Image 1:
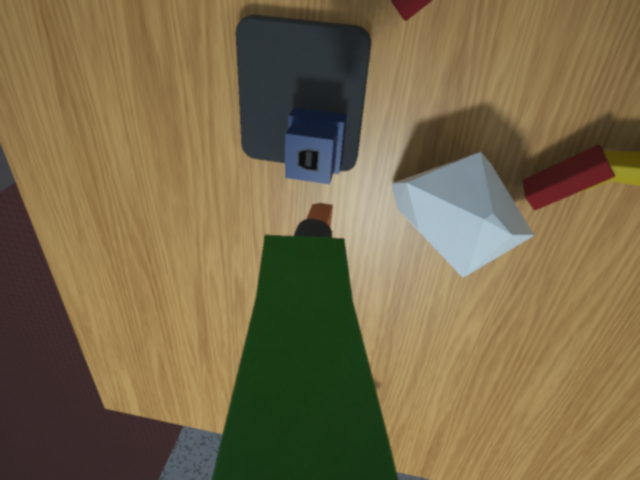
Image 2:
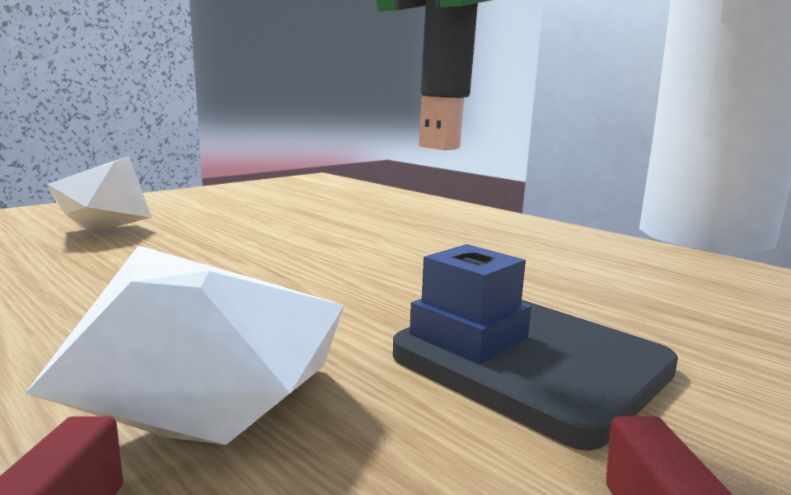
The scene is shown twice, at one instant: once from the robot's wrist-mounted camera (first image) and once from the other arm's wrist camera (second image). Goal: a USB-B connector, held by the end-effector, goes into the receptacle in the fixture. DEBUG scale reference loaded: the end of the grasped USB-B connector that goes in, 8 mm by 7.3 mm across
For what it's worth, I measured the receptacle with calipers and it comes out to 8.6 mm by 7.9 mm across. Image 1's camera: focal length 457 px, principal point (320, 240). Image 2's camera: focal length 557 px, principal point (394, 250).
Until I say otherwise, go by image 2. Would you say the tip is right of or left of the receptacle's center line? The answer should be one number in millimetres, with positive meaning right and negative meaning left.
-10

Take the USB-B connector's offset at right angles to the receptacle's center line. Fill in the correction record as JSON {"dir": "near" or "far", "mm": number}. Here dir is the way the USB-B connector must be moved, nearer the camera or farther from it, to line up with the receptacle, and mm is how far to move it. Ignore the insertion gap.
{"dir": "far", "mm": 7}

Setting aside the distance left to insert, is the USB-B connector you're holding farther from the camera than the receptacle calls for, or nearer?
Nearer

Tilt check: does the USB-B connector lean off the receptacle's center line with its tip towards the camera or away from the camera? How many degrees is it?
0°
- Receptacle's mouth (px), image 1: (308, 159)
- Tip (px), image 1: (322, 212)
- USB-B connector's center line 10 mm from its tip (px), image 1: (316, 228)
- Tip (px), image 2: (441, 147)
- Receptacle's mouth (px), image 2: (474, 258)
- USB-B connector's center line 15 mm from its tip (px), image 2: (446, 82)
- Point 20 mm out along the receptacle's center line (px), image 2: (480, 182)
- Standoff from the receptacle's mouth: 29 mm
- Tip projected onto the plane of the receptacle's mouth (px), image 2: (435, 263)
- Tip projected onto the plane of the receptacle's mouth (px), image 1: (335, 173)

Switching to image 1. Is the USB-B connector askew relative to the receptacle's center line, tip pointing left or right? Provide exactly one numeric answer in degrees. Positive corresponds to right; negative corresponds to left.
1
